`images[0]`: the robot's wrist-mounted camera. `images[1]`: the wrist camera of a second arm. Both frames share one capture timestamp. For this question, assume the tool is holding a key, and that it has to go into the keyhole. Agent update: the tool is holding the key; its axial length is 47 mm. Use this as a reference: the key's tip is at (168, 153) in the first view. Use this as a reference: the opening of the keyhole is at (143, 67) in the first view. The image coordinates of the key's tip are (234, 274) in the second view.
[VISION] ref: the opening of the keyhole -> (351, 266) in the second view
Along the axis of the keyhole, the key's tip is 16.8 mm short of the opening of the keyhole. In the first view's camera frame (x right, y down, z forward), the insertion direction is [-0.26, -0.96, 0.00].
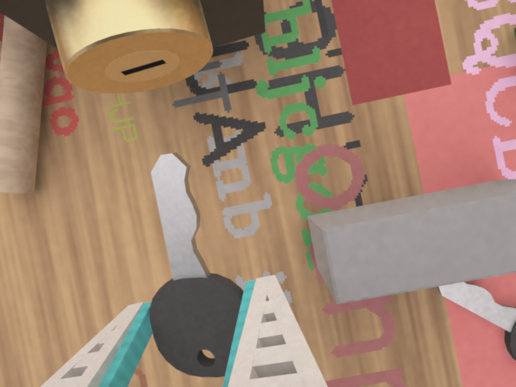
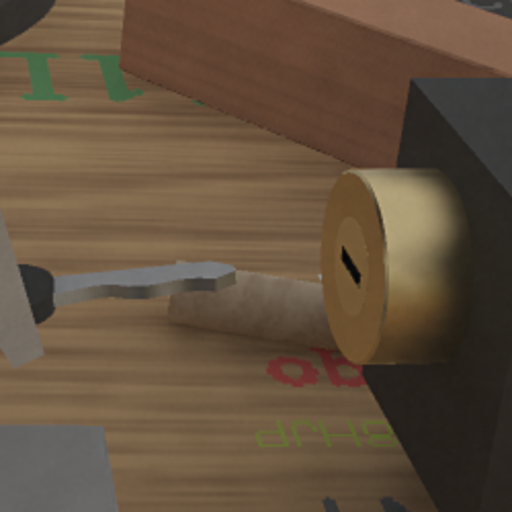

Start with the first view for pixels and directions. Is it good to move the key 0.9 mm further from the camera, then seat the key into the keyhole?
No. That move goes the wrong way. Tilt the key's back end 4.1° to the right and 10.6° nearer to the camera, pivoting on its tip. Turn it 12.4° clockwise, as seen from its back end. Move the key 0.9 mm nearer to the camera. Then push it straight in.
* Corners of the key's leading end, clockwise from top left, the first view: (160, 155), (165, 154), (176, 152), (172, 153)
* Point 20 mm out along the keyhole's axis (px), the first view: (171, 169)
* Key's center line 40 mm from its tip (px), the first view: (206, 342)
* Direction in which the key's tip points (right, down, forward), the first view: [-0.16, -0.97, -0.17]
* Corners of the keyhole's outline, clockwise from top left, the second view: (343, 244), (361, 274), (359, 289), (340, 258)
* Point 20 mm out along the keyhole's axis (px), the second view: (213, 269)
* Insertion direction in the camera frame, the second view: [0.98, 0.01, 0.19]
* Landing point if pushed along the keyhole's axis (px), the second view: (350, 272)
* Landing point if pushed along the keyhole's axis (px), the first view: (145, 68)
